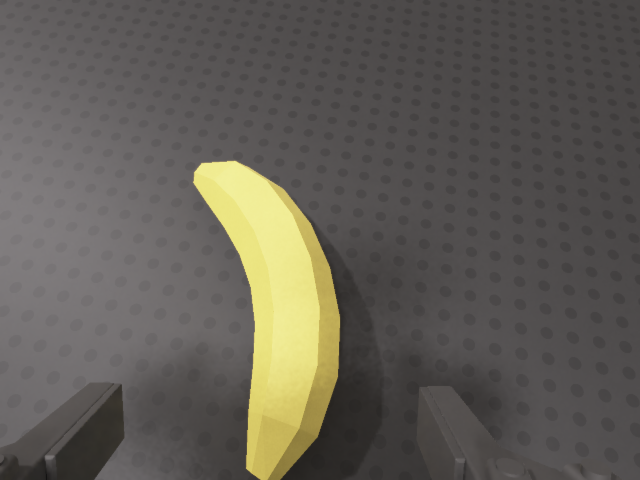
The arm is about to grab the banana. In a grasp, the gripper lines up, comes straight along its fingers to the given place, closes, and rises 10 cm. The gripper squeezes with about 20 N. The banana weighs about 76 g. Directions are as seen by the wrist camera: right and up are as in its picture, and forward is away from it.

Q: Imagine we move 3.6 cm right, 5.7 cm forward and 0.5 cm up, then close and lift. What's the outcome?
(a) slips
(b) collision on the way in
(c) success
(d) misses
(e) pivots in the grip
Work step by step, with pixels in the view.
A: Open fingertips: (283, 340) and (477, 342)
Their height above the table: 1.5 cm
Way in: a finger hits the banana at (277, 378).
Answer: b

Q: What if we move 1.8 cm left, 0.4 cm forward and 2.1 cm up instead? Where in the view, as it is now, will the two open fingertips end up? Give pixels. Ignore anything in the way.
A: (64, 324) and (347, 327)

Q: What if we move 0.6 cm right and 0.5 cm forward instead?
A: (155, 403) and (436, 406)

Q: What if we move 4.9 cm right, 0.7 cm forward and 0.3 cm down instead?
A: (316, 410) and (589, 412)
